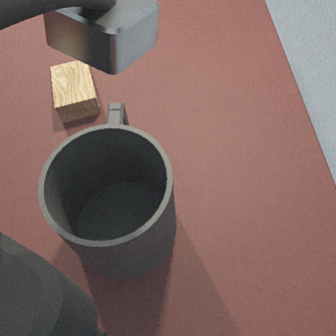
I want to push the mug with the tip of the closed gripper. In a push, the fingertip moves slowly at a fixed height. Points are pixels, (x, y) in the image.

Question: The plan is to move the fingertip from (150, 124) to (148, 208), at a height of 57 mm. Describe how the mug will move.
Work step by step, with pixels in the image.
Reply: In the image, it goes mostly down.
The center of mass is at (118, 202). Projected to the push's height, it's at (115, 192).
The push's line passes right of the center of mass.
Pushing down, right of the center of mass, turns it clockwise.
Answer: It slides, and turns clockwise by about 30° (seen from above).
